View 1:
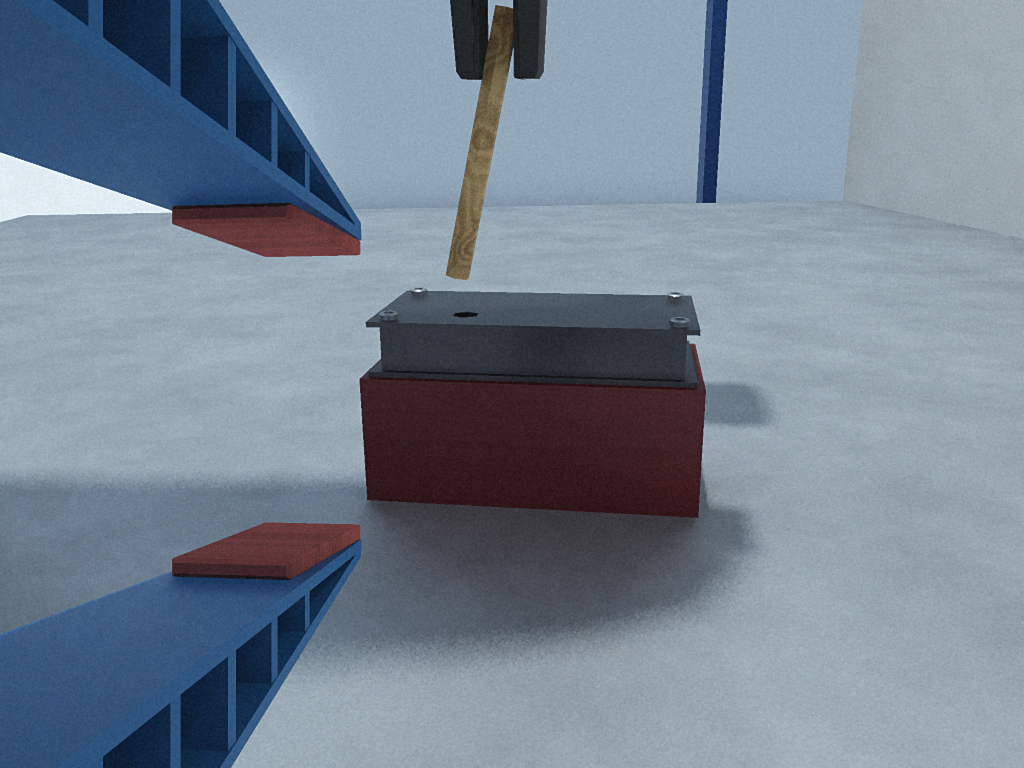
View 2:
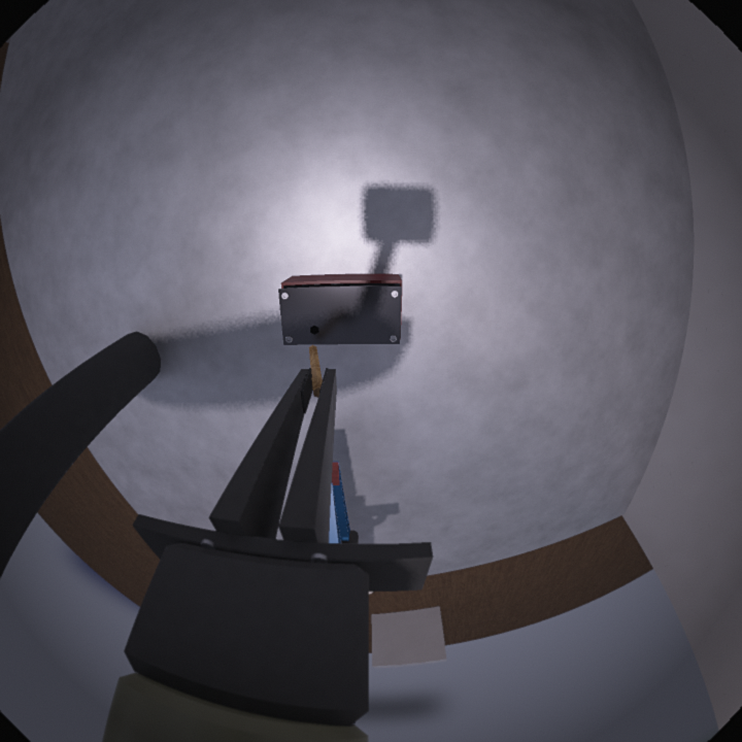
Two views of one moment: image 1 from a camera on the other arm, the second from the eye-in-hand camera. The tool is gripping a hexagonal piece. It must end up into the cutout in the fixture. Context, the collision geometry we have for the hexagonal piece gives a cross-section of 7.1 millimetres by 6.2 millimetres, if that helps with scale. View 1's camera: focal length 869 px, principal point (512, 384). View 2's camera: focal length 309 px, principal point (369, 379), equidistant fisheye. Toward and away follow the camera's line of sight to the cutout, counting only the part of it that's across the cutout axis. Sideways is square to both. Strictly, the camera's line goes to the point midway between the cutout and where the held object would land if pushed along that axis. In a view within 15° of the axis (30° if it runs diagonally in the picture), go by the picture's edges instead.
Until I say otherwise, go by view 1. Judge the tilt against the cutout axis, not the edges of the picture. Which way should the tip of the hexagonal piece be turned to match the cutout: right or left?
Right

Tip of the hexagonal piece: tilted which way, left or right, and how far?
12° to the left

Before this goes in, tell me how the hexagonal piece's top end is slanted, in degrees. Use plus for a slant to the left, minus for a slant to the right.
-12°

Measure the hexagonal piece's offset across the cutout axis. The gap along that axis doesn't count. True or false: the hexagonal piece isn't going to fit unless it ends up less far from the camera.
False

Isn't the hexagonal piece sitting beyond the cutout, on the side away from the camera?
No

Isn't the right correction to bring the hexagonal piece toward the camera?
No

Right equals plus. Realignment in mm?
2.1 mm

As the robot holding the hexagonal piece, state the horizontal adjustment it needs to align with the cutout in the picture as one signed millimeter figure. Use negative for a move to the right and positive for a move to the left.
-2.1 mm
